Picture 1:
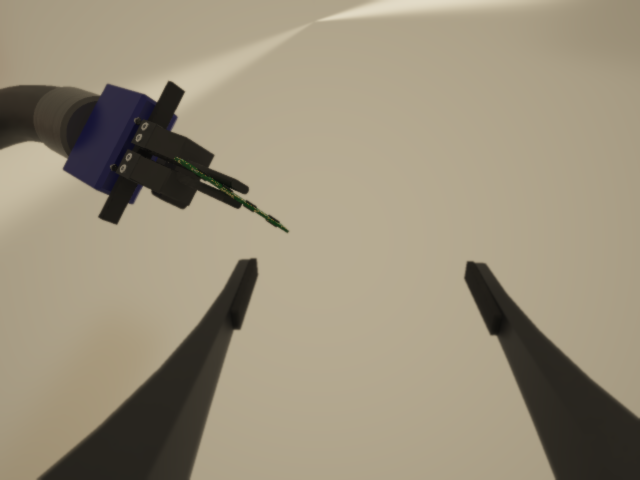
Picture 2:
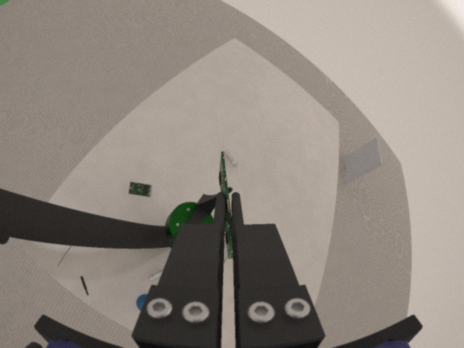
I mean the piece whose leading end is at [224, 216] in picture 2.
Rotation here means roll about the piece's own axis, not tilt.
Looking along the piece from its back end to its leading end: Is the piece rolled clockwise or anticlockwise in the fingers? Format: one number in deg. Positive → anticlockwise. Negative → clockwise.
7
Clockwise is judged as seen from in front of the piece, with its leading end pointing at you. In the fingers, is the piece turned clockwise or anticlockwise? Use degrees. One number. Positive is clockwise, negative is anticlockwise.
7
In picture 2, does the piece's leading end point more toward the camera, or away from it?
Away
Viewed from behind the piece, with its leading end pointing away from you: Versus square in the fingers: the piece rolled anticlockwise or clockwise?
Anticlockwise
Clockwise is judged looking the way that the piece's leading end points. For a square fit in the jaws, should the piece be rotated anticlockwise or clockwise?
Clockwise
